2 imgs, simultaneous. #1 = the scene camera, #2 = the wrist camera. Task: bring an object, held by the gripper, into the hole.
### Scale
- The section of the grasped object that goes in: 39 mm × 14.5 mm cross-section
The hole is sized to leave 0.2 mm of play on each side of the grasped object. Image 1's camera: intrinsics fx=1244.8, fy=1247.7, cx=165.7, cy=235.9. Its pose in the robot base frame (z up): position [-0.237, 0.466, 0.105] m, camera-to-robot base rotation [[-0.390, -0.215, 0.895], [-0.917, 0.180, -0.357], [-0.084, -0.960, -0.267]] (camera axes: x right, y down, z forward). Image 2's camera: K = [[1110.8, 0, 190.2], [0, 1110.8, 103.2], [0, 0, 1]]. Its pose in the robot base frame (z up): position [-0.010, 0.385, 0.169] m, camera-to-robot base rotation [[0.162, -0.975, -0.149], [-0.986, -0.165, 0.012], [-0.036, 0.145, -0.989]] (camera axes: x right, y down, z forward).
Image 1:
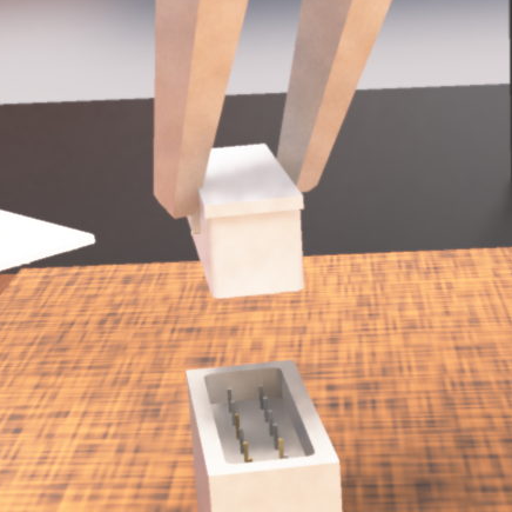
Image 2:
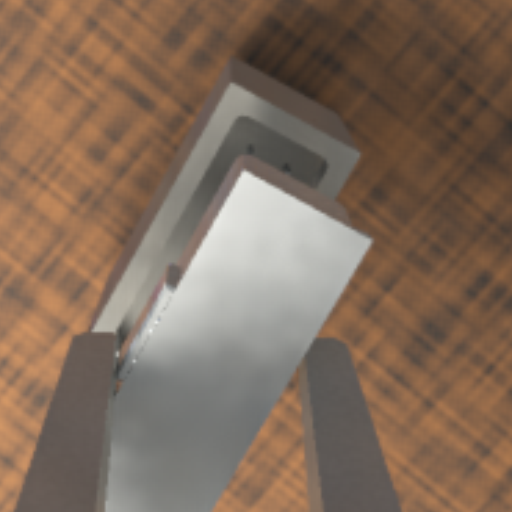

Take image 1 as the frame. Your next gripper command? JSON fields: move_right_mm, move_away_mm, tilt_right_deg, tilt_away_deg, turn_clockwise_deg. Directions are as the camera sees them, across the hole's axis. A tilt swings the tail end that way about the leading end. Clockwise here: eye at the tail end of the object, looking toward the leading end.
{"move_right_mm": 0.1, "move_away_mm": 0.0, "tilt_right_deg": 0, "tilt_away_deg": 0, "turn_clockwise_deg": 0}

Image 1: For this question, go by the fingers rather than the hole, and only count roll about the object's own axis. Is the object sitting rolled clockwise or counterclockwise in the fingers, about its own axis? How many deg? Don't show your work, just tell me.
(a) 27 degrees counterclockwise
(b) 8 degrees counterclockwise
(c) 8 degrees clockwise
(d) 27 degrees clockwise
d
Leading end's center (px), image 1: (243, 260)
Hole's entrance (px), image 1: (255, 411)
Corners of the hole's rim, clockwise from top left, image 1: (202, 374), (279, 366), (317, 455), (225, 465)
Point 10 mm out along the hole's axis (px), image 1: (251, 358)
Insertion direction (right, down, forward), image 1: [0.08, 0.96, 0.27]
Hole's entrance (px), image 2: (218, 255)
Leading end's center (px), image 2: (214, 320)
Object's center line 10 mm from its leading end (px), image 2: (213, 351)
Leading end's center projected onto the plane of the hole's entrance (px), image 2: (217, 254)
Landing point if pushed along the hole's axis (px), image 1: (254, 411)
